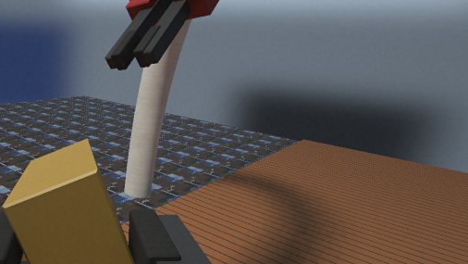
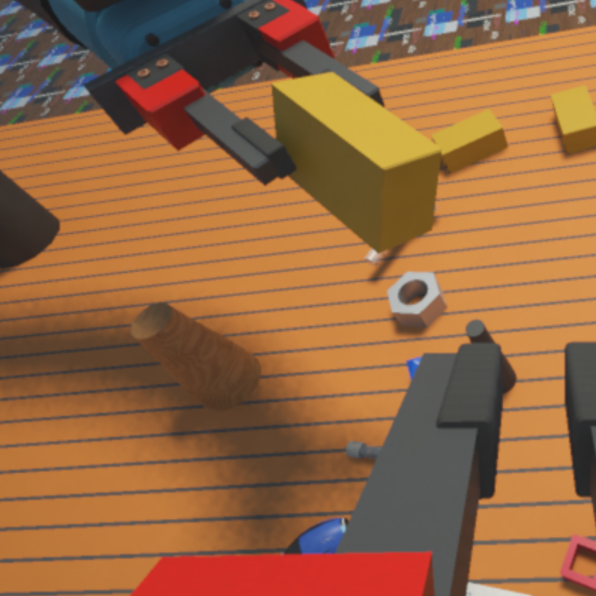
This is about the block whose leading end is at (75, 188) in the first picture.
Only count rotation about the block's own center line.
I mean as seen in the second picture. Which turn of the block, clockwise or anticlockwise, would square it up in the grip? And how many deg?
21.0 degrees anticlockwise

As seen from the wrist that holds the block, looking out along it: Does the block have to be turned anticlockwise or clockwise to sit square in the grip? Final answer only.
clockwise

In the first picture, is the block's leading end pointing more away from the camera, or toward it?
away
